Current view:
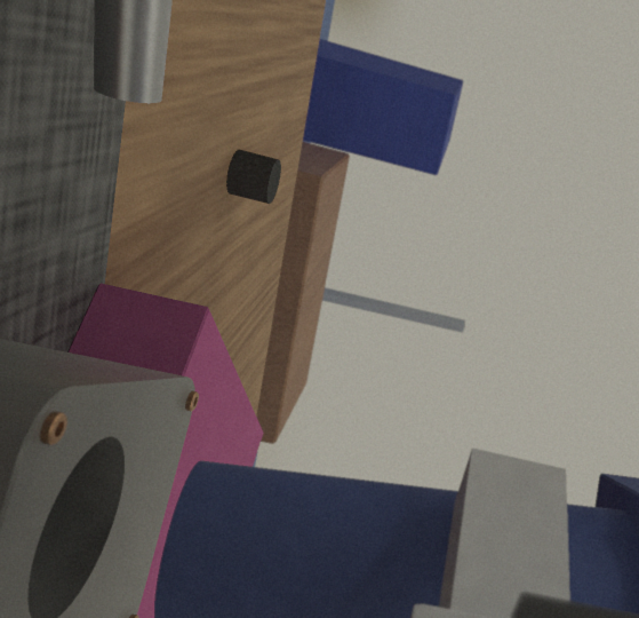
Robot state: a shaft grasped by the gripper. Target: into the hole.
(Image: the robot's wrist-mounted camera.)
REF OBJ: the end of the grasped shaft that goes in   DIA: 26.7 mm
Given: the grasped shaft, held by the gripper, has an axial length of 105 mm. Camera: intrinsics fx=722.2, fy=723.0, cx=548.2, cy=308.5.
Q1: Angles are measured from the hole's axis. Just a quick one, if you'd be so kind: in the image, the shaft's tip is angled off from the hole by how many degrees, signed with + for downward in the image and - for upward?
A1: +4°
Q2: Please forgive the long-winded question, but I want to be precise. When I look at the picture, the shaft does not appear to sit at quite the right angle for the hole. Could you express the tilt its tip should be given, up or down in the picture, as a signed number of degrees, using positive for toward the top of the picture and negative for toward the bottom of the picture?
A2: +4°
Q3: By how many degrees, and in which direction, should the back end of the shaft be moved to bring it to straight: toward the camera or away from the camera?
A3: 2°, toward the camera
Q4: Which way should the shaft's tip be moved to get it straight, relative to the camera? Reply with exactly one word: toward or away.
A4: away
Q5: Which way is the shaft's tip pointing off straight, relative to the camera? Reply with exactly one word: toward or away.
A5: toward
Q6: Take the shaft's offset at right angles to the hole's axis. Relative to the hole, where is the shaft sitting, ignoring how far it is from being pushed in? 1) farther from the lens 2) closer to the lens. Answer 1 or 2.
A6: 2
